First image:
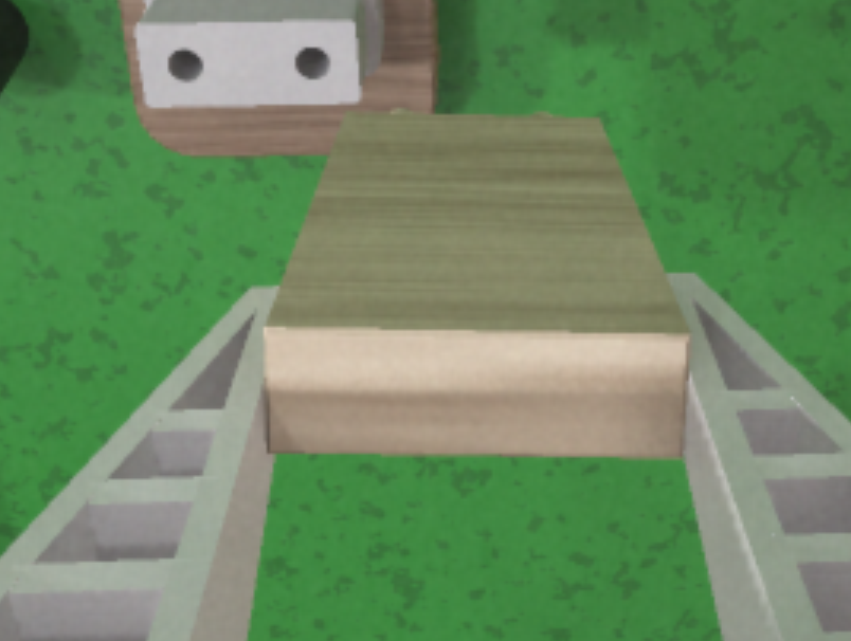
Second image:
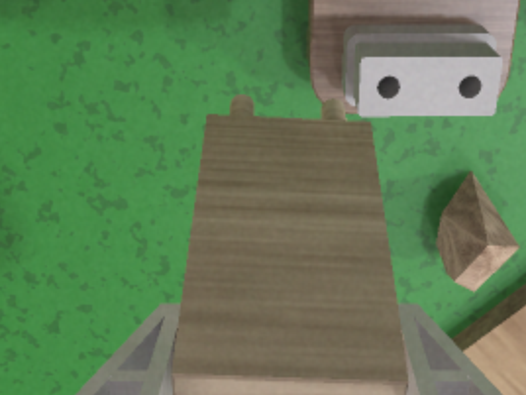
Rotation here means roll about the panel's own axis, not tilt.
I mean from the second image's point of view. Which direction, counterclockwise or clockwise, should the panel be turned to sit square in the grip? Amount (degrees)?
3° counterclockwise
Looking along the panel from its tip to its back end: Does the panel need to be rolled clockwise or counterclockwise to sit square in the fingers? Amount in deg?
3° clockwise
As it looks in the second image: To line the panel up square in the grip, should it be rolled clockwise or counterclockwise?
Counterclockwise
